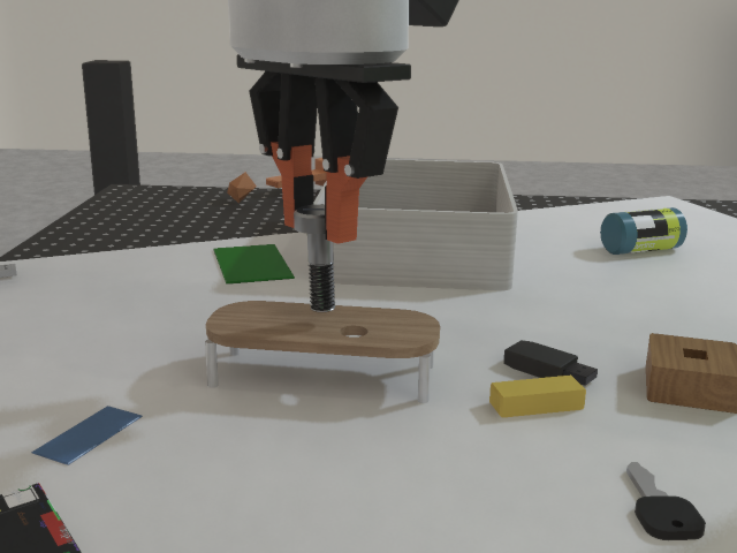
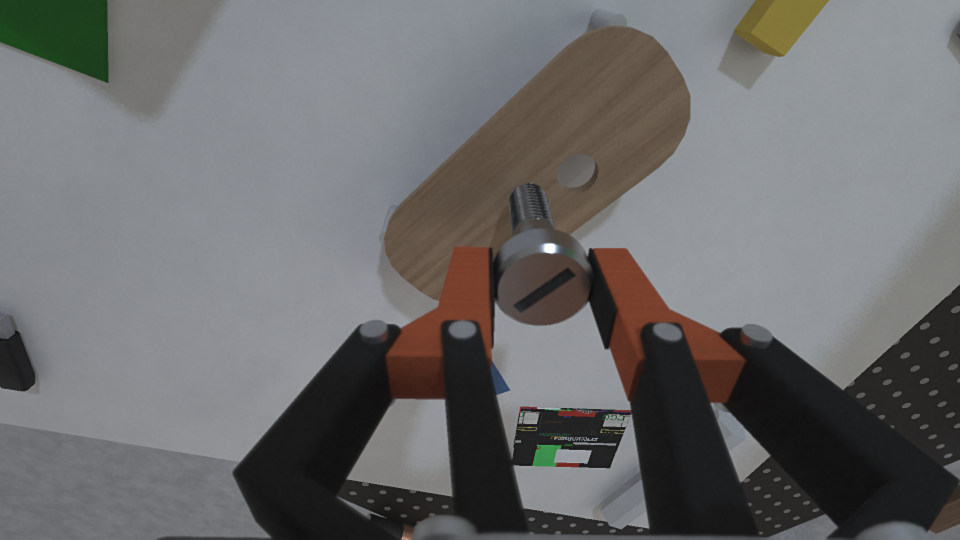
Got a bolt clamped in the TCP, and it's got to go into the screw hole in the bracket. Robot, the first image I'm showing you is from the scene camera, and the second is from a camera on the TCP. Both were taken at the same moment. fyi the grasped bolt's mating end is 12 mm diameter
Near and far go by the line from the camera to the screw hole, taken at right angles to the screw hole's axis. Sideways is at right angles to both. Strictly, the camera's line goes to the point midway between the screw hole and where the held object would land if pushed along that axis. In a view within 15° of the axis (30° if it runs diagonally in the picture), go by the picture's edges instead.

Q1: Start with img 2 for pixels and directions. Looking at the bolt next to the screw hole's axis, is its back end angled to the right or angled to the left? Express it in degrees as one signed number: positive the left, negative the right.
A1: 2

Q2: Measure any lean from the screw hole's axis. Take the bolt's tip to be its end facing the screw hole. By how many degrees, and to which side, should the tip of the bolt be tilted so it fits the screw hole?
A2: 2° to the left
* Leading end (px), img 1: (322, 308)
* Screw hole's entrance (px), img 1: (353, 331)
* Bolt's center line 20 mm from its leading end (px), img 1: (321, 267)
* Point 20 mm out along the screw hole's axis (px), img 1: (354, 290)
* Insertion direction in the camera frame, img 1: [-0.01, 0.94, 0.33]
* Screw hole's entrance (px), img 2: (577, 174)
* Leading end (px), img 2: (527, 200)
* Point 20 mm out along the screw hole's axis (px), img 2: (591, 200)
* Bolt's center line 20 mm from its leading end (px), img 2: (533, 231)
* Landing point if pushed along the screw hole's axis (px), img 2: (525, 190)
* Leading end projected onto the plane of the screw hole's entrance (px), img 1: (322, 323)

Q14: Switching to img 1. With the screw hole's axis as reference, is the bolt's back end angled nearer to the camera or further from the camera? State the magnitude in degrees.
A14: 1 degree further

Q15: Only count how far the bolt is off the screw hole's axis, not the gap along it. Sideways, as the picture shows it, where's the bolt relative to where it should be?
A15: Too far left

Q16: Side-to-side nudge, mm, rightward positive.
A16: 14.1 mm
